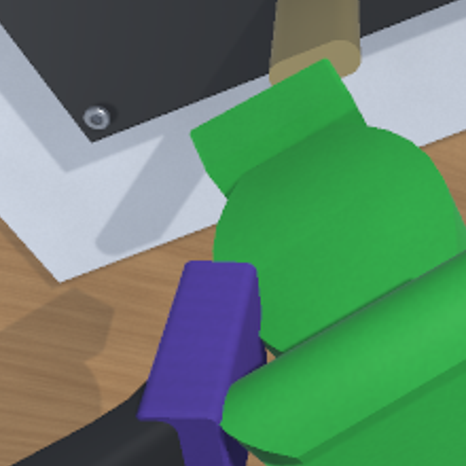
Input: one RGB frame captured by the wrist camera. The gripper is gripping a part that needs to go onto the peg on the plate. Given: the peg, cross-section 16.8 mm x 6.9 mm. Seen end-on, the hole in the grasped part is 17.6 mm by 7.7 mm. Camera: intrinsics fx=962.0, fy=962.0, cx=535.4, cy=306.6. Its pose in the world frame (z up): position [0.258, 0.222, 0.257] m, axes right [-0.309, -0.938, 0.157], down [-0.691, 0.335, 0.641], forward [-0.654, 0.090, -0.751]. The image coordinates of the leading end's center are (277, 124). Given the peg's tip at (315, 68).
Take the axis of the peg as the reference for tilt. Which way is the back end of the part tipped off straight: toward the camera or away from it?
The back end is tipped away from the camera.
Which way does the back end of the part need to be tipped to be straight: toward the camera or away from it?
The back end needs to be tipped toward the camera.
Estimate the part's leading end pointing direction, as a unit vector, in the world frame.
[0.28, 0.25, -0.93]
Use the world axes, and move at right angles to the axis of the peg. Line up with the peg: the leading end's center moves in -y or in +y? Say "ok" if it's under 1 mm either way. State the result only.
-y
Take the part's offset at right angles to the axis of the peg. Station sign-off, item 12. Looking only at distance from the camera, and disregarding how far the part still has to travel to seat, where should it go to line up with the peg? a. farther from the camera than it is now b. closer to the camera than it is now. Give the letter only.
b
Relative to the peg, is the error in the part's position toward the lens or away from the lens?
Away from the lens
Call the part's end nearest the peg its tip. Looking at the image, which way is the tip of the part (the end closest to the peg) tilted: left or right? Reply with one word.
left
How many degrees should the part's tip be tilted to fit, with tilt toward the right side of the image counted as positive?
21°
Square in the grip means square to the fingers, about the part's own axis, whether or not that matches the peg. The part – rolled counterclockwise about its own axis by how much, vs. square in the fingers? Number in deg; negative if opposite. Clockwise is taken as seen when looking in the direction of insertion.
21
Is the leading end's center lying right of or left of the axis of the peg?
left
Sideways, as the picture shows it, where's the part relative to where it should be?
Too far left
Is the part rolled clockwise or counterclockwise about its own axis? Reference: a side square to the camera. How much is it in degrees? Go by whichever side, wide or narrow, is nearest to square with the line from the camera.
counterclockwise, 4°
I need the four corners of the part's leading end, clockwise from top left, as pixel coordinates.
(186, 131), (326, 55), (360, 117), (230, 188)
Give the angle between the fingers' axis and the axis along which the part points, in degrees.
26°
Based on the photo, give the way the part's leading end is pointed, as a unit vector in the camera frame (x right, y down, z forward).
[-0.47, -0.70, 0.54]
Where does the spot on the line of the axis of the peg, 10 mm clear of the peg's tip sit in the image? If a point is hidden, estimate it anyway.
(314, 95)
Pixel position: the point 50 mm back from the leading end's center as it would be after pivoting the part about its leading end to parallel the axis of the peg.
(258, 328)
